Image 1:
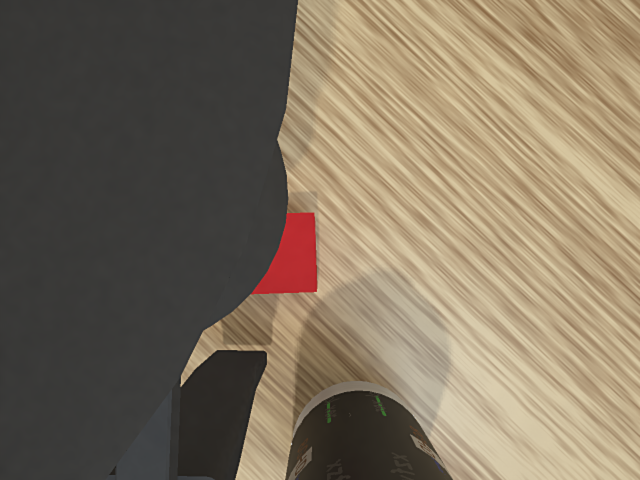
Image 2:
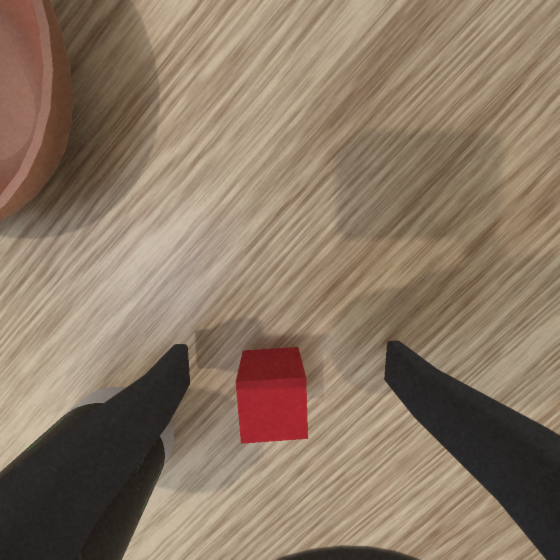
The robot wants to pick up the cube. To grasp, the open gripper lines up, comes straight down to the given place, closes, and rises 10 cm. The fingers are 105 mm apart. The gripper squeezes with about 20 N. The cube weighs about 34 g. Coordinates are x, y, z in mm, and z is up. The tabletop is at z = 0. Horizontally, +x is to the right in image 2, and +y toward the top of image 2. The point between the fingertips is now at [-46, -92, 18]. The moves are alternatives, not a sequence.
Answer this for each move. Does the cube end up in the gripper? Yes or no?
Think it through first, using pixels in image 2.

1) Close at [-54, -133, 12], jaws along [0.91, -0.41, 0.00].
Open fingertips: [188, 393] and [353, 454]
Their height above the table: 12 mm
Way in: clear.
The fingers overlap it by 21 mm from their tips.
They meet a corner or a slope.
That's too steep for friction to hold.
Answer: No

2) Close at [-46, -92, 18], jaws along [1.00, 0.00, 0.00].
Open fingertips: [189, 365] and [385, 361]
Their height above the table: 18 mm
Way in: clear.
The fingers overlap it by 16 mm from their tips.
Width at the pads: 33 mm
Once gripped, the pads press on it head-on.
Weight: about 34 g
Center of mass: [272, 390], 13 mm horizontally from the middle of where it's gripped
The pads can hold that.
Answer: Yes

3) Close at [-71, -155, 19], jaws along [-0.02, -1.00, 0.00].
Open fingertips: [243, 542] and [243, 383]
Their height above the table: 19 mm
Way in: a finger hits the cube at [264, 400].
Answer: No

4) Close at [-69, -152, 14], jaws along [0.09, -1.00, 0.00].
Open fingertips: [238, 374] and [257, 529]
Their height above the table: 14 mm
Way in: a finger hits the cube at [257, 392].
Answer: No

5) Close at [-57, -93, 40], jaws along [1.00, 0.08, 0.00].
Open fingertips: [149, 400] and [382, 378]
Their height above the table: 40 mm
Way in: clear.
Between the pads: nothing. They close 6 mm short of it.
Answer: No
